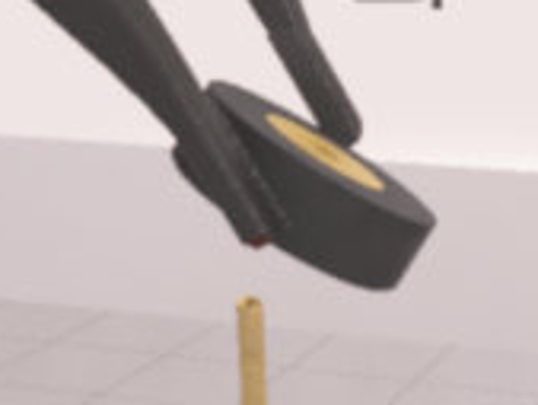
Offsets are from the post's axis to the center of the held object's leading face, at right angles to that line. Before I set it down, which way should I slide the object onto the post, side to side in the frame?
Left
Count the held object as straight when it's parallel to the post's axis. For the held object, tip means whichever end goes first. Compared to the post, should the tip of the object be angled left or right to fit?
Right.
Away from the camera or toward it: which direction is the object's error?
Toward the camera.
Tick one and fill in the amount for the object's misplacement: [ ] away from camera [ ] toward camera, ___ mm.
Toward camera, 8.0 mm
